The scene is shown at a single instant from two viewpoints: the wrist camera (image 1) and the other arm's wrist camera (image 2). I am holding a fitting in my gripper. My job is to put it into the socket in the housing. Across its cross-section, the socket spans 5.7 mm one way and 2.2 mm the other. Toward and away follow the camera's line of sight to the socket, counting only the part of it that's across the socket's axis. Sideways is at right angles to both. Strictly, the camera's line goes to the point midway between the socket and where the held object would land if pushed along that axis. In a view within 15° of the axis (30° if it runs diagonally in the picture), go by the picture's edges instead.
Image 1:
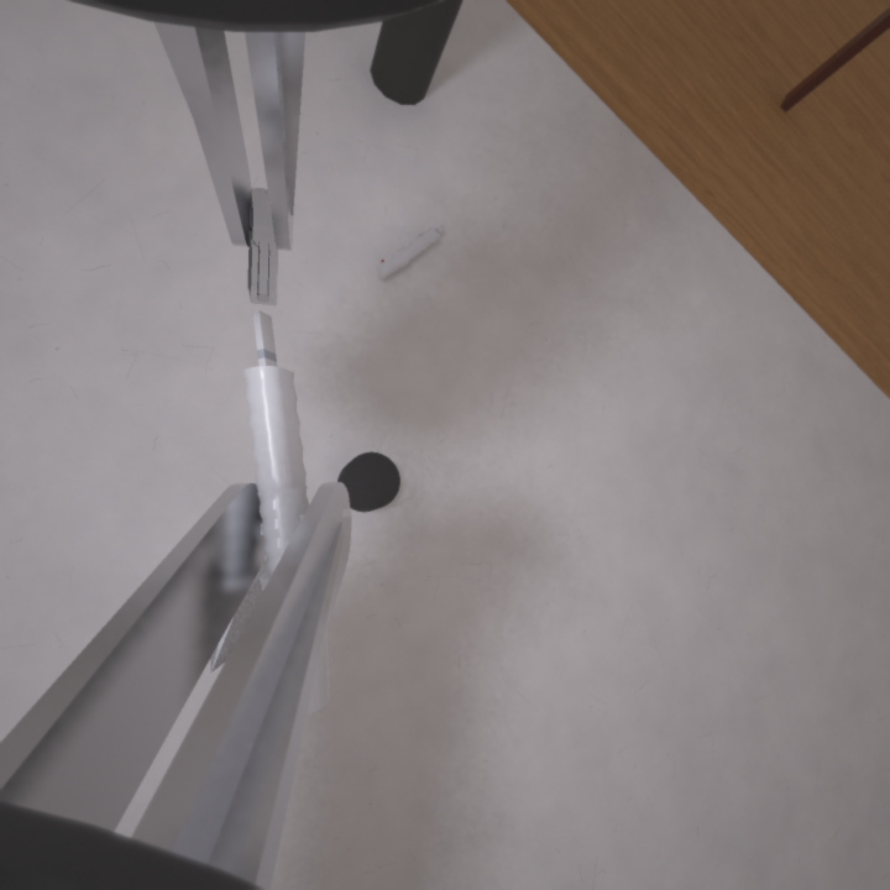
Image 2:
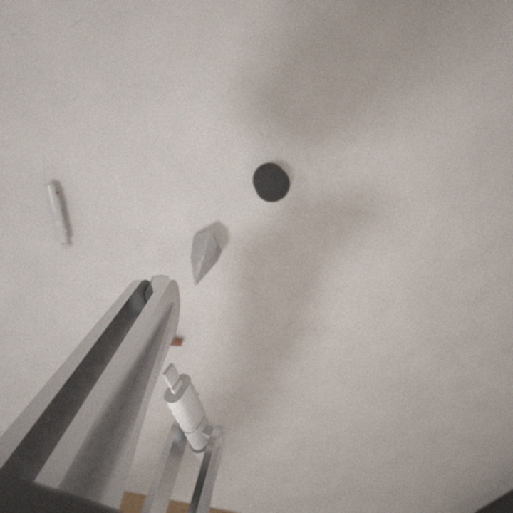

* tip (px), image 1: [262, 314]
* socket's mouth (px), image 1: [262, 298]
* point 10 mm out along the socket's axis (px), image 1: [261, 341]
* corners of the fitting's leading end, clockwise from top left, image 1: [252, 311], [258, 309], [271, 316], [265, 317]
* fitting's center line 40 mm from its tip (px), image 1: [285, 510]
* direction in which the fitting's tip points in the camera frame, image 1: [-0.14, -0.99, 0.05]
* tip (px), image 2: [167, 368]
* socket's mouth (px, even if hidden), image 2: [169, 331]
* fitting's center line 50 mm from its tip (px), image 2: [201, 434]
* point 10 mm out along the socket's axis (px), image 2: [173, 348]
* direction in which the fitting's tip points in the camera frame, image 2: [-0.13, -0.82, -0.56]
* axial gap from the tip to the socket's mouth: 7.3 mm
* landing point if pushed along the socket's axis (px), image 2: [164, 356]
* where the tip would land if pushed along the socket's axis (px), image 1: [263, 279]

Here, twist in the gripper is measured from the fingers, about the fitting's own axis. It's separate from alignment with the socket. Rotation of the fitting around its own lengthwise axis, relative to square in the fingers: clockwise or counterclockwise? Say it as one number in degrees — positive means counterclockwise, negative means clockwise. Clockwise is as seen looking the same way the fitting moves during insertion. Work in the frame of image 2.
+7

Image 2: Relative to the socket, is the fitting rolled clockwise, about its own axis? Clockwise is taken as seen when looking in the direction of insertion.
no

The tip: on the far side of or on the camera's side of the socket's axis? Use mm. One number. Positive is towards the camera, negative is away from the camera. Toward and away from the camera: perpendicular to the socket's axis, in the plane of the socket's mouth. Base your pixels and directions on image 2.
+10.5

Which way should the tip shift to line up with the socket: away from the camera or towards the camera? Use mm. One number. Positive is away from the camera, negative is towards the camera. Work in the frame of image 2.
+10.5

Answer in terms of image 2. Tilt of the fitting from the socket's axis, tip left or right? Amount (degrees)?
left, 7°

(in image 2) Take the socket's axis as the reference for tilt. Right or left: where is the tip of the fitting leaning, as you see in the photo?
left

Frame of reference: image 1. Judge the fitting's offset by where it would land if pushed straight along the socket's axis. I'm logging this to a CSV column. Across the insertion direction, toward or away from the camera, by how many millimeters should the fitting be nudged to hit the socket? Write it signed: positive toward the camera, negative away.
-11.1

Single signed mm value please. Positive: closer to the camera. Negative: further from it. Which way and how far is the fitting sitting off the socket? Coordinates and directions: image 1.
11.1
